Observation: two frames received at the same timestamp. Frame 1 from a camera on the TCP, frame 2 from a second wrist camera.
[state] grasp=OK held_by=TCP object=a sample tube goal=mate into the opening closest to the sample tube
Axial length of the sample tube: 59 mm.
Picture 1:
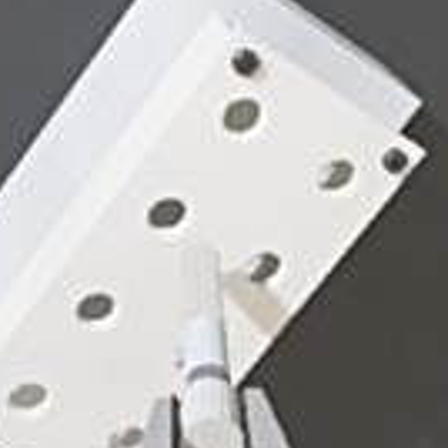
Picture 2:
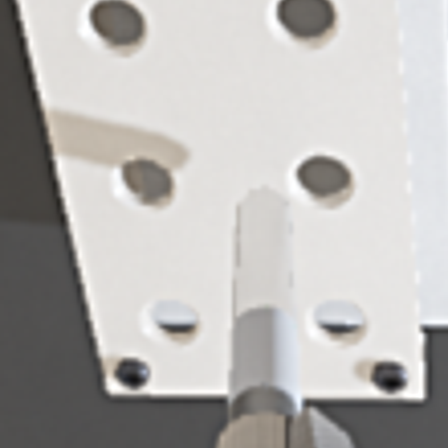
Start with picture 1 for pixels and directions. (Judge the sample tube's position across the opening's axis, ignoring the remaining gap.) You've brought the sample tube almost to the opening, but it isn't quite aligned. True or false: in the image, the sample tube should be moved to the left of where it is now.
True
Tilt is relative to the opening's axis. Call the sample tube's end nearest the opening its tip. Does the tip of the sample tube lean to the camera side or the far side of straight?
It leans to the far side, by 3.5°.
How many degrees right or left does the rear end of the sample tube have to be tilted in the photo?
8.1° right.
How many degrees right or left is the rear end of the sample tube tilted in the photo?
8.1° left.
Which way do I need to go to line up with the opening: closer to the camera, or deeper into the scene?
Closer to the camera.
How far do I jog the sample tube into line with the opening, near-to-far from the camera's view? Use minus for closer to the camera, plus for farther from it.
-7.1 mm
